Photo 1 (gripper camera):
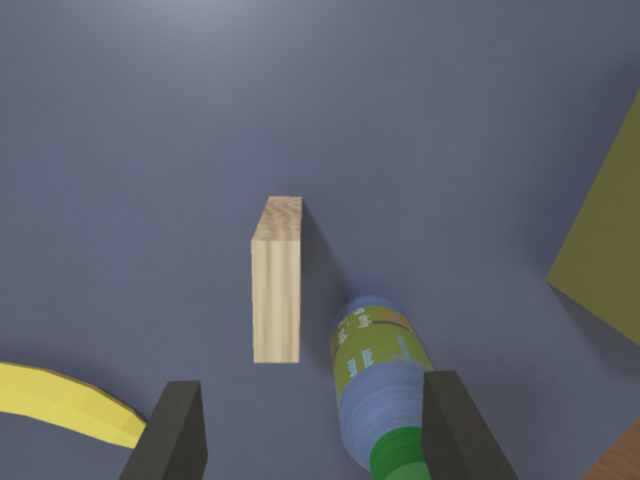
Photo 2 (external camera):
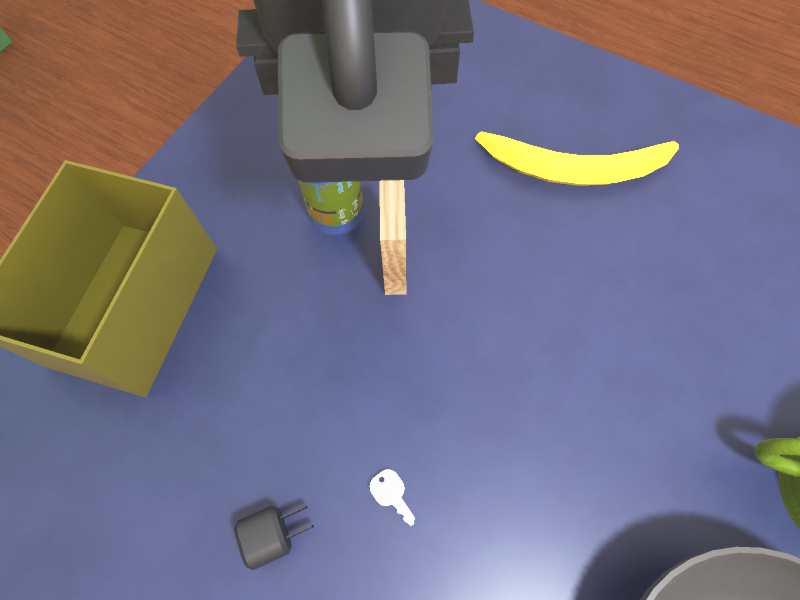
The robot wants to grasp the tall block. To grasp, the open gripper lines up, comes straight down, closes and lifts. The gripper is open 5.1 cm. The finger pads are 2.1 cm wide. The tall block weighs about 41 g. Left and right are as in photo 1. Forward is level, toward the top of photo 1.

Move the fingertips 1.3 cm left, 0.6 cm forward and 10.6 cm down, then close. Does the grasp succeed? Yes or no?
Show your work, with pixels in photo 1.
Open fingertips: (223, 257) and (336, 254)
Their height above the table: 4.1 cm
Way in: clear.
The fingers overlap it by 4.7 cm from their tips.
Width at the pads: 1.6 cm
Once gripped, the pads press on it head-on.
Weight: about 41 g
Center of mass: (281, 265), 0.3 cm horizontally from the middle of where it's gripped
The pads can hold that.
Answer: Yes

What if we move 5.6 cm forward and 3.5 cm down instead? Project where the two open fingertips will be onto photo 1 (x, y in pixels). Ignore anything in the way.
(218, 161) and (401, 156)

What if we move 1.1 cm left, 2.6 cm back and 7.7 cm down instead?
(219, 352) and (344, 347)

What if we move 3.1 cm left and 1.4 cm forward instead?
(65, 365) and (291, 357)
